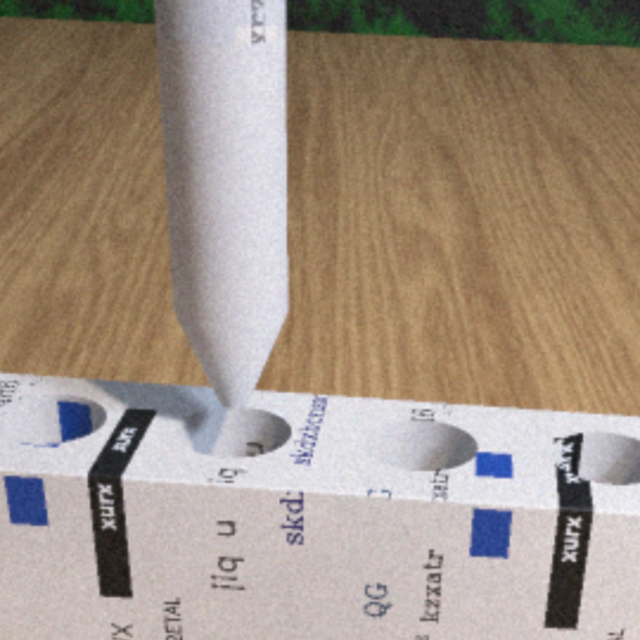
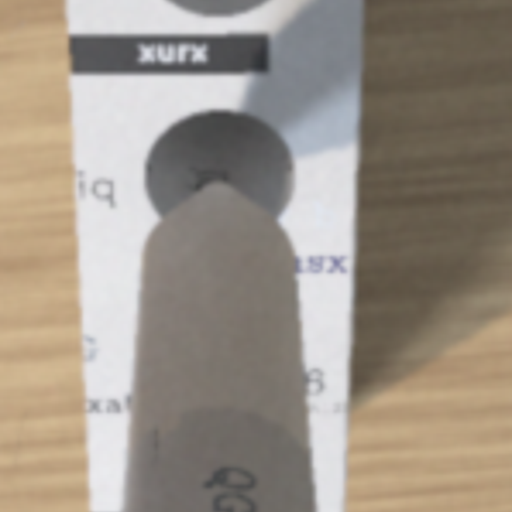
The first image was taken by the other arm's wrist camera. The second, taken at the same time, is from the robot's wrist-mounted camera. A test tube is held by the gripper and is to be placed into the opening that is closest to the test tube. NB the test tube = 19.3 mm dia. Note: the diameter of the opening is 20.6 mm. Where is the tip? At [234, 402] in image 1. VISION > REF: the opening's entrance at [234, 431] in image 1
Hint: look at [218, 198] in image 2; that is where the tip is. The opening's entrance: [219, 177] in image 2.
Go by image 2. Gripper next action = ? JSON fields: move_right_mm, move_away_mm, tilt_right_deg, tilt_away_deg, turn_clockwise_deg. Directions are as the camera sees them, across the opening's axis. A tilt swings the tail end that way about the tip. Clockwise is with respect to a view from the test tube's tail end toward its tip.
{"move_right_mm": 0.2, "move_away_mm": -0.1, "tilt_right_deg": 0, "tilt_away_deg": 0, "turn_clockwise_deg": 0}
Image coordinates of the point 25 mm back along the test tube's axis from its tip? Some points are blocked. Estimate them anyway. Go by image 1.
[229, 265]
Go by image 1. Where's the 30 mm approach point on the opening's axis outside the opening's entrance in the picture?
[228, 269]
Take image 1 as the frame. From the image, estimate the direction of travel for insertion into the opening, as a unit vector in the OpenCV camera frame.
[-0.05, 0.84, 0.54]
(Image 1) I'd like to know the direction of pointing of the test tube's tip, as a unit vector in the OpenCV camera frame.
[-0.05, 0.84, 0.53]
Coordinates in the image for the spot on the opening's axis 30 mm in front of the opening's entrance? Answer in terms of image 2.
[219, 294]
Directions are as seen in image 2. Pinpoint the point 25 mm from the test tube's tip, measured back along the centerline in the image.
[218, 298]
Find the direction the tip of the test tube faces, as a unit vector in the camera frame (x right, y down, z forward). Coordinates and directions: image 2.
[0.05, -0.46, 0.89]
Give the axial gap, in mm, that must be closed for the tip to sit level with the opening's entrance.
5.8 mm
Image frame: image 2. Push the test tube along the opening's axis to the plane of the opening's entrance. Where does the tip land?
[218, 178]
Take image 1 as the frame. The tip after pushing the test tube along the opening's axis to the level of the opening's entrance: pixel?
[235, 432]
